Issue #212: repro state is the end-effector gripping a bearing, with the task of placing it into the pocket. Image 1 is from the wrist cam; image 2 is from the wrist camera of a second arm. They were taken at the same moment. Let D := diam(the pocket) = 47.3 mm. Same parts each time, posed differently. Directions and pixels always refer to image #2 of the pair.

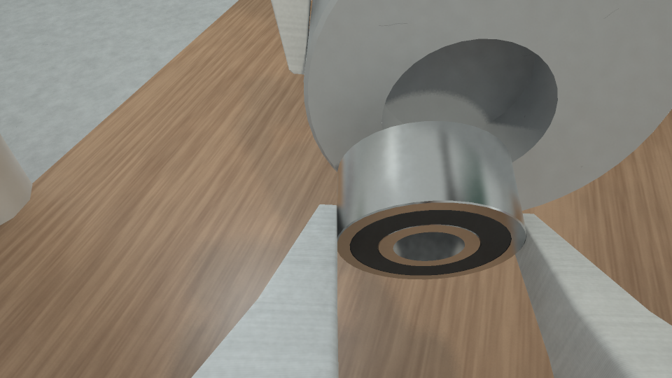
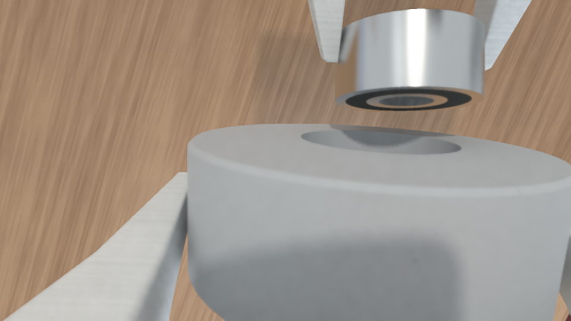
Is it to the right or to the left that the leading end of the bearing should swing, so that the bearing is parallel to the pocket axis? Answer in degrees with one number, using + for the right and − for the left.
-4.3
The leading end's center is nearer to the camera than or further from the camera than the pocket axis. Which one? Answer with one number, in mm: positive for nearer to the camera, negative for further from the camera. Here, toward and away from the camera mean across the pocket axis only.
-15
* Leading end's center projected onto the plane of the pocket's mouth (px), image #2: (402, 136)
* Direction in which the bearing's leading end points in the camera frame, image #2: [-0.03, 1.00, -0.04]

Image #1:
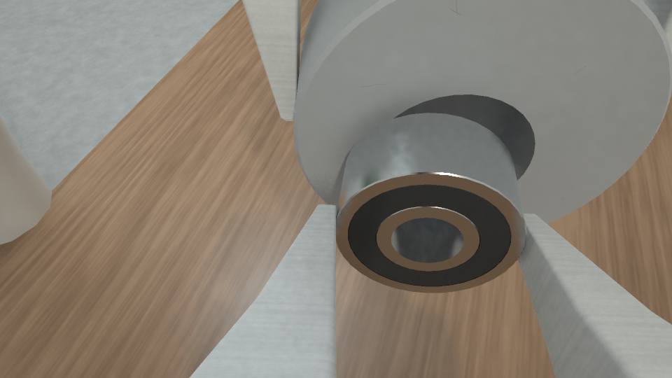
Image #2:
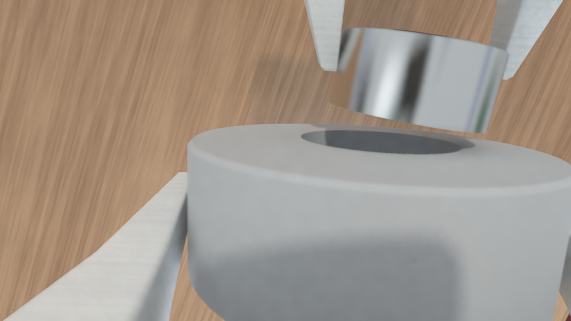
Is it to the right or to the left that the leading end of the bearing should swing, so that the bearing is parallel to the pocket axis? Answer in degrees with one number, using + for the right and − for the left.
7.4
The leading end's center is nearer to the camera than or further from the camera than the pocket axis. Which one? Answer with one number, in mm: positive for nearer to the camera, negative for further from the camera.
-3
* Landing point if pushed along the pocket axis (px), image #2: (401, 140)
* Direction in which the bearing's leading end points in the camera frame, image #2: [-0.17, 0.96, 0.23]

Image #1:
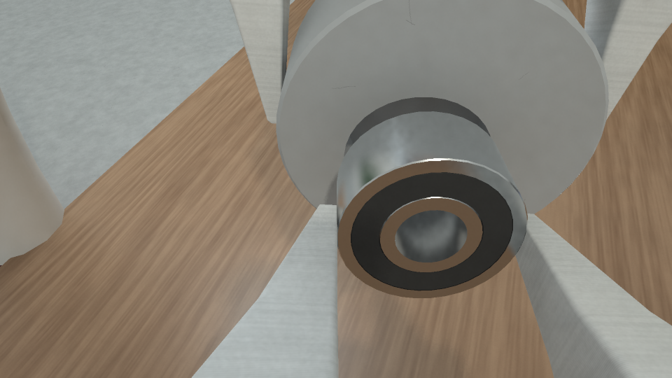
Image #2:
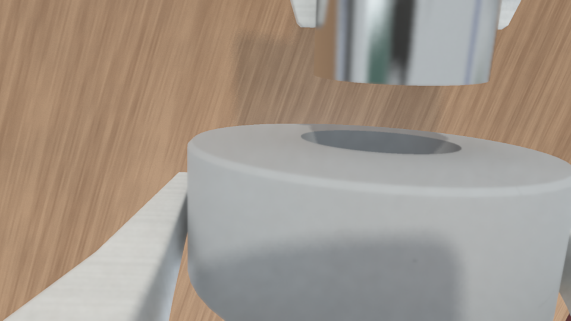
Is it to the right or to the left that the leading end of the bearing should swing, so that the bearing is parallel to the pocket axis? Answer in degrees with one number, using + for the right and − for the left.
-0.5
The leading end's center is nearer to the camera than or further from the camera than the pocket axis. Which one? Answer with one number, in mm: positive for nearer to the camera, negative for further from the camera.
6
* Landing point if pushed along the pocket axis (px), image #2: (390, 143)
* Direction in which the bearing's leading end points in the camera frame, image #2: [-0.01, 0.96, 0.29]

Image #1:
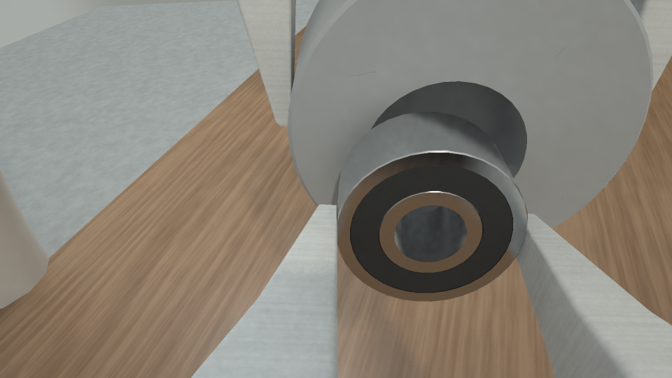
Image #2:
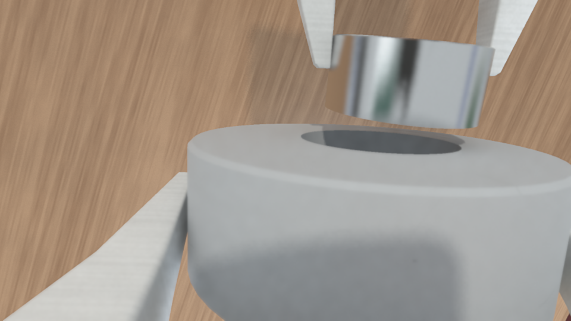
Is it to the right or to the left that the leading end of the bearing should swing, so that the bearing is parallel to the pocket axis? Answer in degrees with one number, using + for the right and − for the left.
3.6
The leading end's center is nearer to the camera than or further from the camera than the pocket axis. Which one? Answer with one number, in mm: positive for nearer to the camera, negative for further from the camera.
-7
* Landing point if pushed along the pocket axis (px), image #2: (395, 138)
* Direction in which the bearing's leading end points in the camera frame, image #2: [-0.09, 0.96, 0.27]

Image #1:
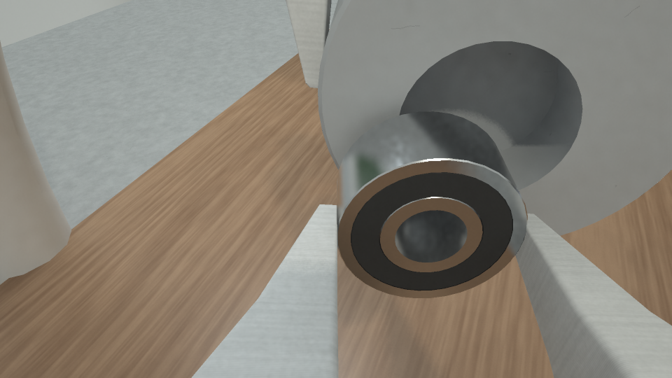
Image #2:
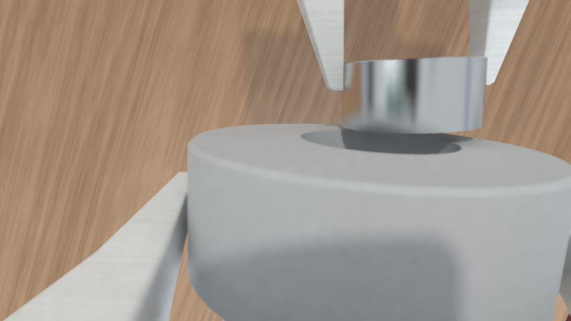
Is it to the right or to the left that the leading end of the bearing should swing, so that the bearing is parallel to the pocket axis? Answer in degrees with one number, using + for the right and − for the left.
-4.4
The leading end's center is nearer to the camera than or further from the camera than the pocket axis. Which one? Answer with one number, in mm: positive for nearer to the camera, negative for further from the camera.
-22
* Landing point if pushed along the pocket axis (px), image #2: (408, 134)
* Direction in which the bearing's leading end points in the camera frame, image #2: [0.03, 0.98, 0.19]

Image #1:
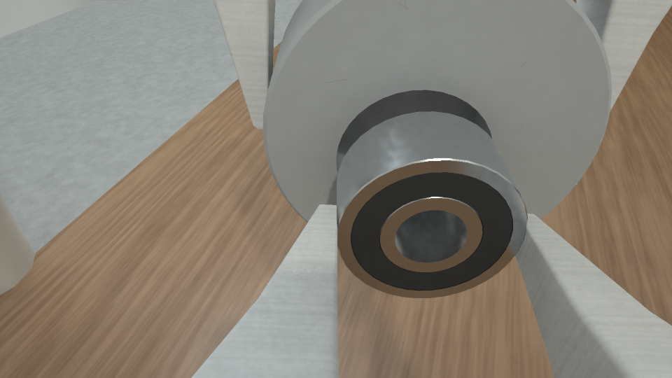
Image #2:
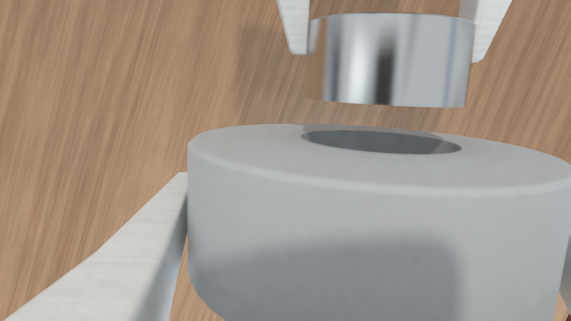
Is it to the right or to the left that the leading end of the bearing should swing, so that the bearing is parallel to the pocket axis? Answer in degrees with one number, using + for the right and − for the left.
0.0
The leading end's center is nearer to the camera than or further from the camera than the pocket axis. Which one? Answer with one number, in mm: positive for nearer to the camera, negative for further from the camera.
0
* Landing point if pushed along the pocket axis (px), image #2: (378, 140)
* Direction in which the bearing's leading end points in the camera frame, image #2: [-0.05, 0.98, 0.19]
